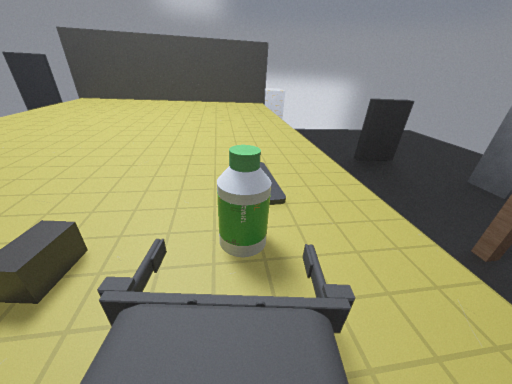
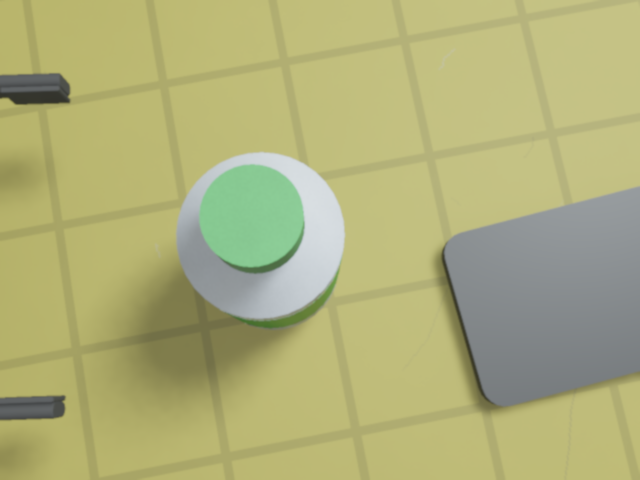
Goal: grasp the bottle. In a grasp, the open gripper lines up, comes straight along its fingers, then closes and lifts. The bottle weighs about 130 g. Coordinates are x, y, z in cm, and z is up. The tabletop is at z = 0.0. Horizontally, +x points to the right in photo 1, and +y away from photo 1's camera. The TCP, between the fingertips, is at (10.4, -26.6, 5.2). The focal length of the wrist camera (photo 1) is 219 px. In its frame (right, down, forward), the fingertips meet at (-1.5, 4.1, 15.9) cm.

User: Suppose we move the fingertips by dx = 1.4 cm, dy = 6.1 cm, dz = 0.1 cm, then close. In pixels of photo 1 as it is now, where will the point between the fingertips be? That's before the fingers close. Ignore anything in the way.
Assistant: (254, 203)

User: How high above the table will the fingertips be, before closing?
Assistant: 5.3 cm

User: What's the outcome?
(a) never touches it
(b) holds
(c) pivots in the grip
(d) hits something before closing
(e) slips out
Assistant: b
